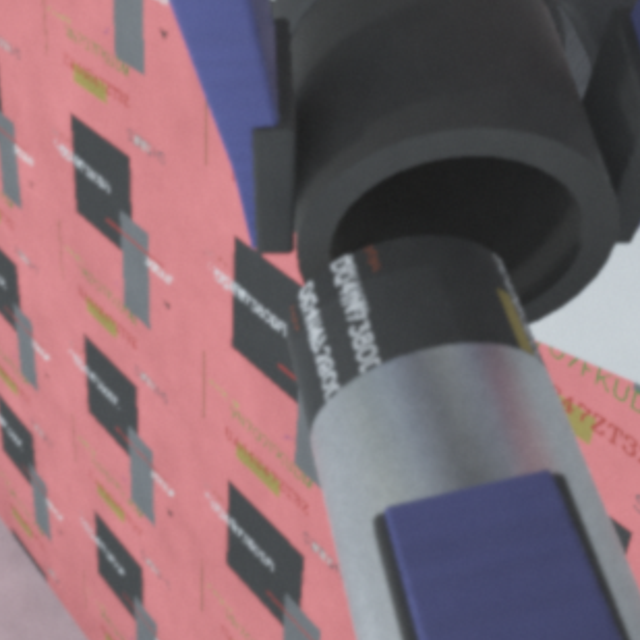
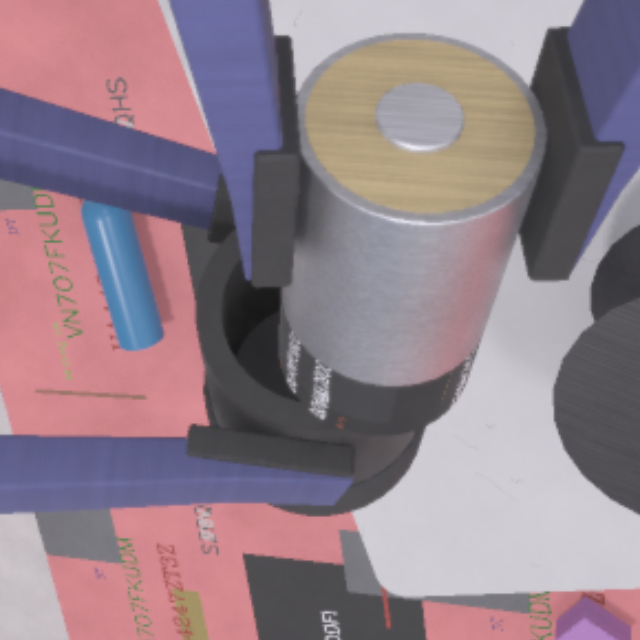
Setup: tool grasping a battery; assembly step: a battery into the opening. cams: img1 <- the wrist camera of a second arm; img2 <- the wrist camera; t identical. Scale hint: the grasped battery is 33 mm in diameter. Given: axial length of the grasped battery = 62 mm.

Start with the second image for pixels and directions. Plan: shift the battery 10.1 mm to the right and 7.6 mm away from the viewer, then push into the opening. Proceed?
Not yet. That move goes the wrong way. Tilt the battery's back end 9 deg toward the viewer, pivoting on its tip. Shift the battery 10.1 mm to the left and 7.6 mm away from the viewer. Then slide it straight in.
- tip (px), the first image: (396, 308)
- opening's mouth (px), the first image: (455, 247)
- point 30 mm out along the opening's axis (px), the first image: (492, 433)
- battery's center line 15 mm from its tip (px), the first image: (425, 396)
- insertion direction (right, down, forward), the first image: [-0.02, -0.70, 0.71]
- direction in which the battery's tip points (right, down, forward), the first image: [-0.17, -0.71, 0.68]
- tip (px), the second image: (373, 349)
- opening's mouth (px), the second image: (319, 309)
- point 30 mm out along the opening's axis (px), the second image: (322, 235)
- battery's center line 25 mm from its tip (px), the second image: (389, 271)
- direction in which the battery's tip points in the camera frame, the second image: [0.04, 0.58, 0.81]
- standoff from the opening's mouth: 2.8 mm
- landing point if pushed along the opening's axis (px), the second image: (372, 355)
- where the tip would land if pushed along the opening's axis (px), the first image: (394, 293)
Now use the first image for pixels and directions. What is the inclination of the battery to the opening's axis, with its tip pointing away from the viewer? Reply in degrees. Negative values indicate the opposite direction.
-4
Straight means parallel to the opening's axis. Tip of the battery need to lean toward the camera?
No
